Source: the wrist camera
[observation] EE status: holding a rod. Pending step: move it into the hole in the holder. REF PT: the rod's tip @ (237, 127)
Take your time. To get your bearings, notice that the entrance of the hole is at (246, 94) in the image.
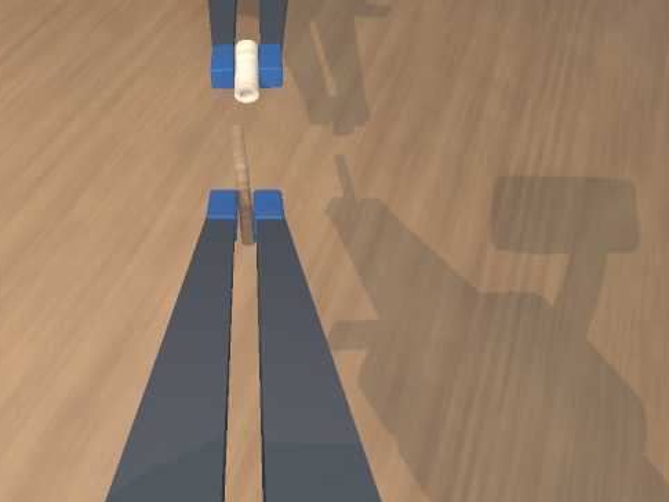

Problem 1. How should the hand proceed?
Tilt the rod's back end 5° left, pivoting on its leading end. Move the rod 3 mm right and 2 mm toward the camera. Then slide it straight in.
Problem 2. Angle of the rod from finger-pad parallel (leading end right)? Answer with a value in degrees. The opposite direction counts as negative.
-6
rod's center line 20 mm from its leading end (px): (242, 177)
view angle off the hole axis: 50°
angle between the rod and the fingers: 31°
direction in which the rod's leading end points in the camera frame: [-0.09, -0.86, 0.50]
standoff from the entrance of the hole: 13 mm
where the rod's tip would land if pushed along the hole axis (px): (237, 98)
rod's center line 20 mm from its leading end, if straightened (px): (236, 177)
